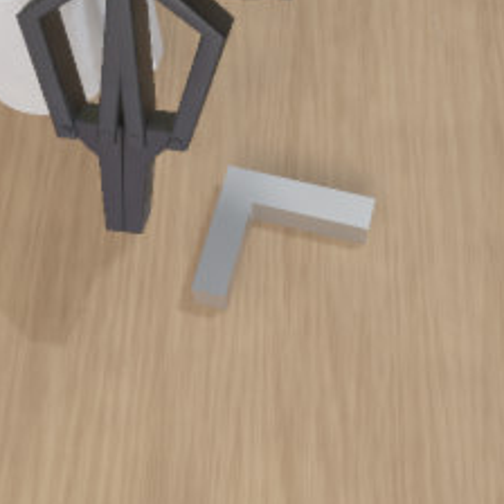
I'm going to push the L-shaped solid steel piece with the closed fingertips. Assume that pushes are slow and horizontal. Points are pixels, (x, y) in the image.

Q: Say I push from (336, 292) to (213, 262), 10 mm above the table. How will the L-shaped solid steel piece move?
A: It slides, and turns clockwise by about 20° (seen from above).

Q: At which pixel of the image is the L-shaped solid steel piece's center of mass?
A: (268, 223)
